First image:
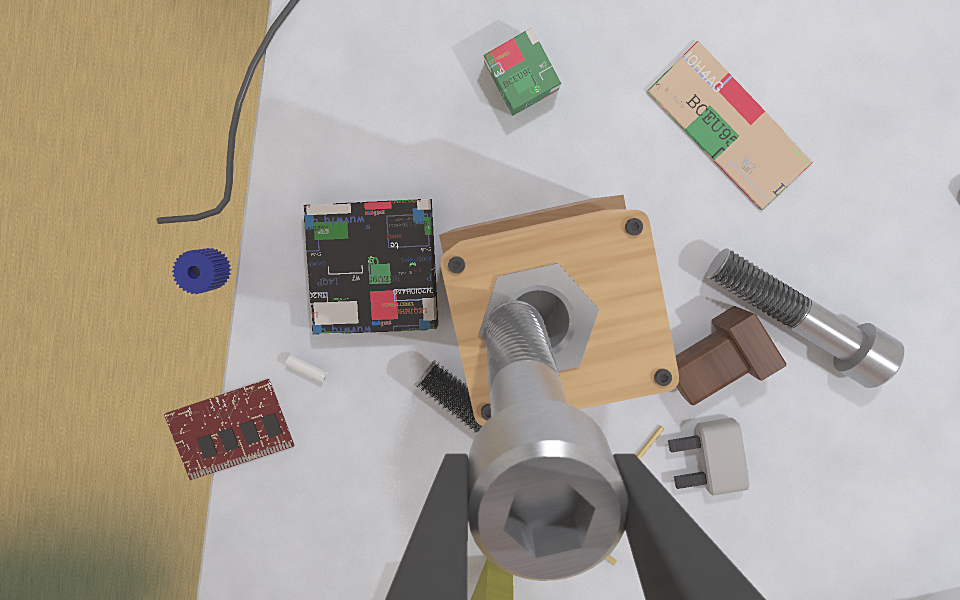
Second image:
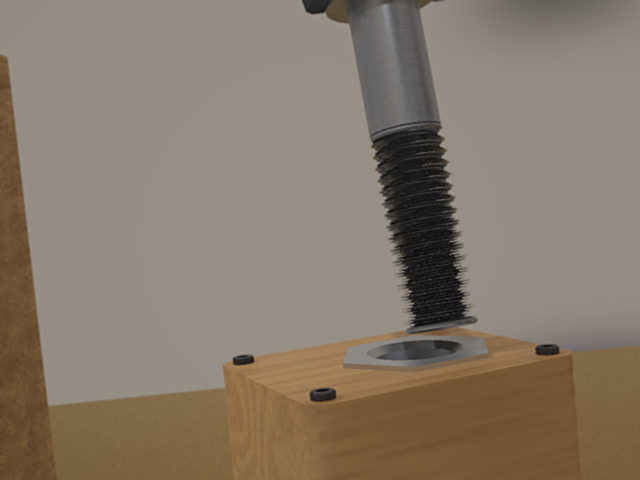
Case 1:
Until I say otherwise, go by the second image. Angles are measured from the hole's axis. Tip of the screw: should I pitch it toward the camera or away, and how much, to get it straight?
Away, 8.9°

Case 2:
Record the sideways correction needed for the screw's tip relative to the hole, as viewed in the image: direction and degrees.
Left, 5.5°

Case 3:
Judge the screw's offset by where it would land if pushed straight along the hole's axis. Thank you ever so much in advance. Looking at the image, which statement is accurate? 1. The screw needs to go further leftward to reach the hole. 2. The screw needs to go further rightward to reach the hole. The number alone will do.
1

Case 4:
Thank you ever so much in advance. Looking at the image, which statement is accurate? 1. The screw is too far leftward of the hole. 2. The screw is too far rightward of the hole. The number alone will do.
2

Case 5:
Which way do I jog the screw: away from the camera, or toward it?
toward

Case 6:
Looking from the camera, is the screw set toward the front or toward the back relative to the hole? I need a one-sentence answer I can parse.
It is set toward the back.

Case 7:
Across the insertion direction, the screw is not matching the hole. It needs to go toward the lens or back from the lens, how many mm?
Toward the lens, 3.7 mm.
